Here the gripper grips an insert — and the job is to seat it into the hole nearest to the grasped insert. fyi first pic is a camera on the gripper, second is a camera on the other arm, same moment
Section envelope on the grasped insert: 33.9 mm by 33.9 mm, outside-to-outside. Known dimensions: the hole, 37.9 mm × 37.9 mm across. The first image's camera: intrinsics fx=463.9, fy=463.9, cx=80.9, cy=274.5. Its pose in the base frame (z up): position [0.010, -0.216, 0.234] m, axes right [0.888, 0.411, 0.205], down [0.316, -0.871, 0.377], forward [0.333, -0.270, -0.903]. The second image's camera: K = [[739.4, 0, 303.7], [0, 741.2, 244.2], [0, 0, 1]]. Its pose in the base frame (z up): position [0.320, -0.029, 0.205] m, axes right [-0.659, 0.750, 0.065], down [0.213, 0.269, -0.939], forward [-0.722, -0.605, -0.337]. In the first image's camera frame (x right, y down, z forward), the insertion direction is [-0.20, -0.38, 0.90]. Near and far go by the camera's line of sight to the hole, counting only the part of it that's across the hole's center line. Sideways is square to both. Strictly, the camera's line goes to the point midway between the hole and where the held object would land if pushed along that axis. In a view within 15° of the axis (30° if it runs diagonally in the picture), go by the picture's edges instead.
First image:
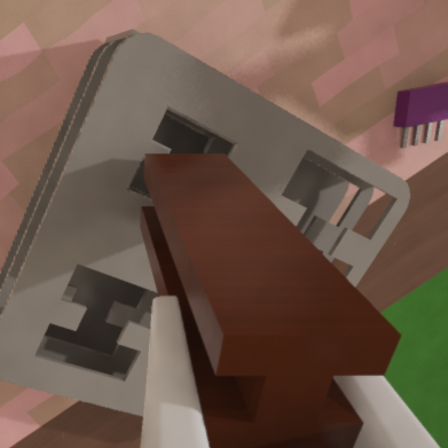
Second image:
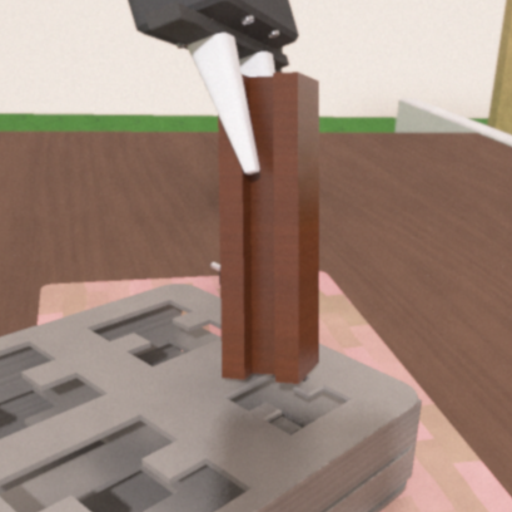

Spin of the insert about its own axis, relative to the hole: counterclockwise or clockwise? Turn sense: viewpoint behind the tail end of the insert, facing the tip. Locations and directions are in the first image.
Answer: Counterclockwise

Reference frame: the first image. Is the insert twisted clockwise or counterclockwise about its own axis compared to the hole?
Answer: Counterclockwise

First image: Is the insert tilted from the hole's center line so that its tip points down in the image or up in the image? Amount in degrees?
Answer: 11.7° up

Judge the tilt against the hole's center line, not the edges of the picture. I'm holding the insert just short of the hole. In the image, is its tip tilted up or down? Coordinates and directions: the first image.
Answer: Up

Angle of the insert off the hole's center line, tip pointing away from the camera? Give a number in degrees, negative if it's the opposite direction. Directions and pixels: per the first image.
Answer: +7.6

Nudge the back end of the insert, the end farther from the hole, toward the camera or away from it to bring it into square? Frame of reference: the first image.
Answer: Away from it

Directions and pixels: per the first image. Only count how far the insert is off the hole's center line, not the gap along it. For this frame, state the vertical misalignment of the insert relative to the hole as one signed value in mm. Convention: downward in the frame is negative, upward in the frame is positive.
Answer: -10.1 mm

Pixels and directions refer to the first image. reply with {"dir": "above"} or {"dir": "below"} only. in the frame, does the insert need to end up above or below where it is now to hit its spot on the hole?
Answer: {"dir": "above"}
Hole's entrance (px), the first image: [183, 167]
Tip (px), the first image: [180, 191]
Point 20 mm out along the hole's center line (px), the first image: [202, 175]
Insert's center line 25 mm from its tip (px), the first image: [192, 213]
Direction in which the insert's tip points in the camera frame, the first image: [0.00, -0.50, 0.87]
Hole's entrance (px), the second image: [287, 397]
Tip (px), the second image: [272, 370]
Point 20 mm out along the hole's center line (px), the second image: [290, 356]
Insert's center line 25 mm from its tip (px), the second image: [271, 314]
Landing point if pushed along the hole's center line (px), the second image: [271, 388]
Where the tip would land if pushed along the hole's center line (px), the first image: [172, 187]

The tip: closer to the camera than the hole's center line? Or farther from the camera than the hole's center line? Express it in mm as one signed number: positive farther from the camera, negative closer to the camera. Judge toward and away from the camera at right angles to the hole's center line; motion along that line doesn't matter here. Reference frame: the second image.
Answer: +6.8
